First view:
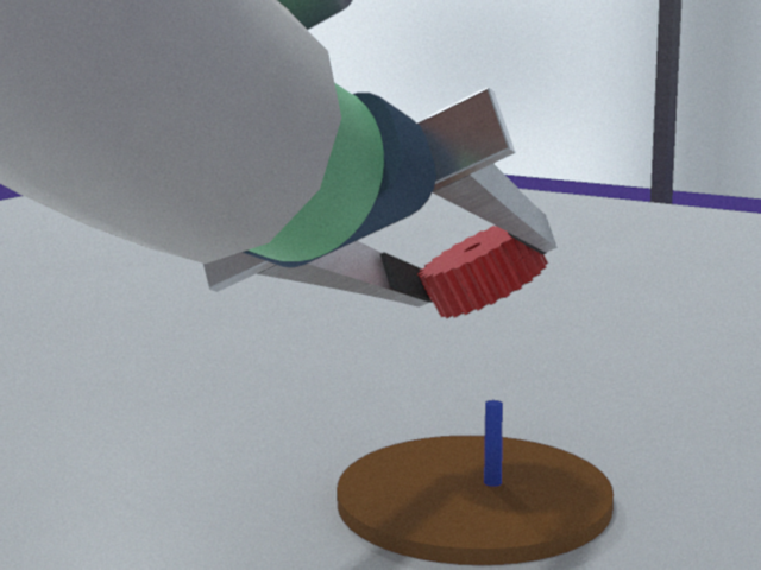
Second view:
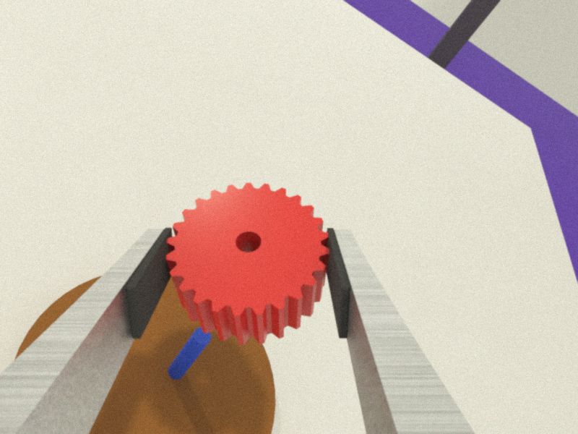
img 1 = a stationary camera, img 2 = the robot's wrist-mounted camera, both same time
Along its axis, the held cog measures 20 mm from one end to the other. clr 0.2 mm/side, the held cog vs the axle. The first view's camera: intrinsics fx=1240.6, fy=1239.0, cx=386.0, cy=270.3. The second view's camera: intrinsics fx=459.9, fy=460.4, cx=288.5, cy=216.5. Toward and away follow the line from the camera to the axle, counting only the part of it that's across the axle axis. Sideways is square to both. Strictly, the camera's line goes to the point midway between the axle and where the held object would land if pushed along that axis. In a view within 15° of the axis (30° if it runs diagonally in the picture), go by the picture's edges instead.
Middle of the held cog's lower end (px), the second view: (251, 275)
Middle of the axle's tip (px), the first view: (493, 402)
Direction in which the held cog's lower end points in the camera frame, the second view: [-0.01, 0.63, 0.78]
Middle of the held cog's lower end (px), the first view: (493, 288)
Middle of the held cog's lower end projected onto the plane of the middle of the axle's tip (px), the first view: (491, 405)
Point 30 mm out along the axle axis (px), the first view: (494, 336)
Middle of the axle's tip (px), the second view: (202, 335)
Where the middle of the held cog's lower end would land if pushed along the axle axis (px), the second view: (201, 342)
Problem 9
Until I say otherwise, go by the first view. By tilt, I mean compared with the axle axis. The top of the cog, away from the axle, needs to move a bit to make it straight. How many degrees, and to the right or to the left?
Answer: 27° to the right
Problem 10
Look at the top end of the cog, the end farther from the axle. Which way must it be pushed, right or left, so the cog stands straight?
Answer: Right
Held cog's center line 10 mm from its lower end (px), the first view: (482, 267)
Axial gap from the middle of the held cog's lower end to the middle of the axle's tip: 52 mm
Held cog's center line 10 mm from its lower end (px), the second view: (250, 259)
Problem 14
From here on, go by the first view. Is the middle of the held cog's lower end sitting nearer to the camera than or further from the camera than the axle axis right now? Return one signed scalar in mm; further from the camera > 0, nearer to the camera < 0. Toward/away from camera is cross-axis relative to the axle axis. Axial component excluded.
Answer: -3
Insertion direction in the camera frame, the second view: [-0.46, 0.62, 0.64]
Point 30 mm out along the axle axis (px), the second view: (228, 300)
